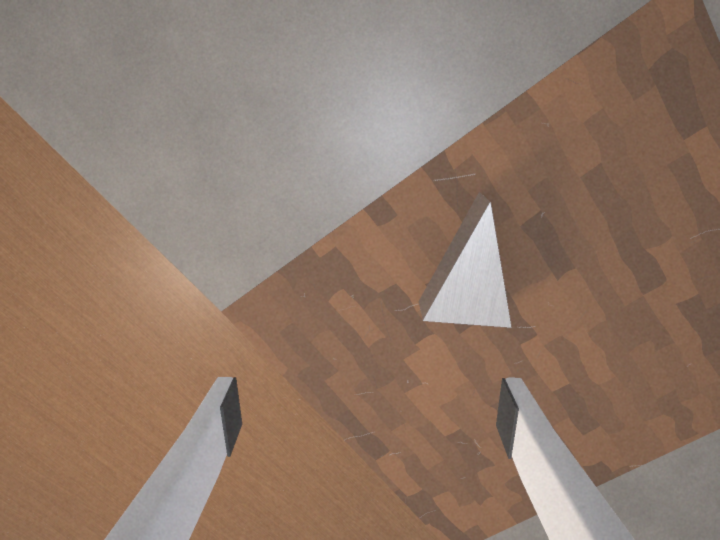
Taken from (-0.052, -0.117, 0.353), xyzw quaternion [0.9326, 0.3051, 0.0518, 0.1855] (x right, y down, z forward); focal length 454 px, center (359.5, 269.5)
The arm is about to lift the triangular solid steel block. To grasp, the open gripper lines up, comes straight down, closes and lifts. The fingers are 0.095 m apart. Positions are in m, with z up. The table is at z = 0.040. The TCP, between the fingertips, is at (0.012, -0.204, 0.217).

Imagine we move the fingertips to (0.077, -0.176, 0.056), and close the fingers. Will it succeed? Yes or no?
Yes

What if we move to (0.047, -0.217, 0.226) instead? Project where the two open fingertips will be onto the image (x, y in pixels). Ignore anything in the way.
(294, 484) and (548, 486)

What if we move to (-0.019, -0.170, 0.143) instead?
(259, 224) and (457, 224)

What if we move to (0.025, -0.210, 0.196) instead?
(273, 392) and (499, 393)

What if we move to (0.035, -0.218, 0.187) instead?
(285, 403) and (496, 404)
